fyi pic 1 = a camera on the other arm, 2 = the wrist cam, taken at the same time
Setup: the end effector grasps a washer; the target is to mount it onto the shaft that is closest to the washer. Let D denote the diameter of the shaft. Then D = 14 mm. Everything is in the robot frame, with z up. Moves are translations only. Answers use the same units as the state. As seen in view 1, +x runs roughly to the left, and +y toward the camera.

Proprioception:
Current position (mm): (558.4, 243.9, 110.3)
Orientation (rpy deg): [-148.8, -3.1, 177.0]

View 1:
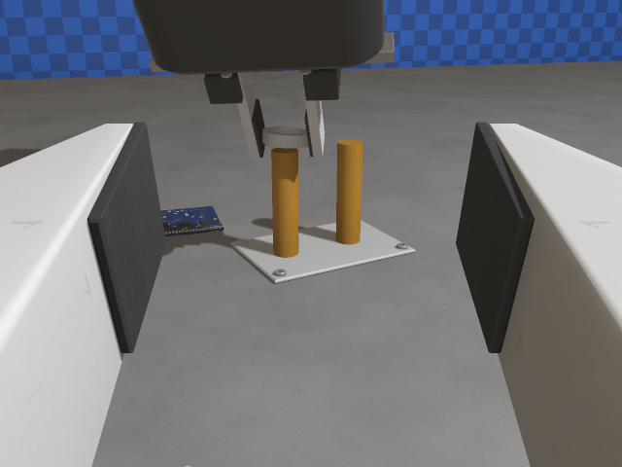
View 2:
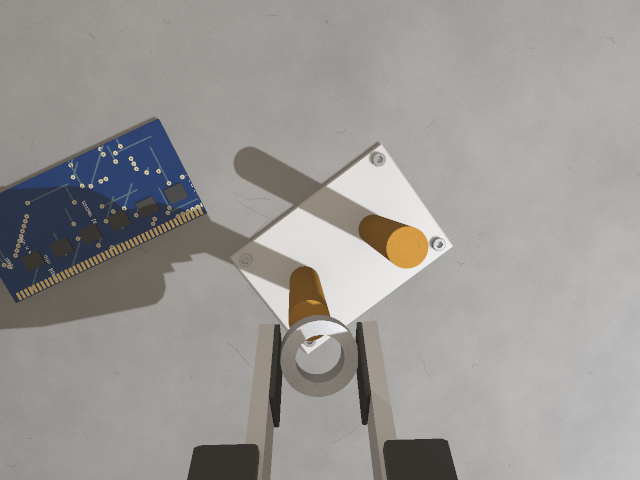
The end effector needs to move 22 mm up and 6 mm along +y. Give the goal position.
(558.4, 249.9, 132.3)
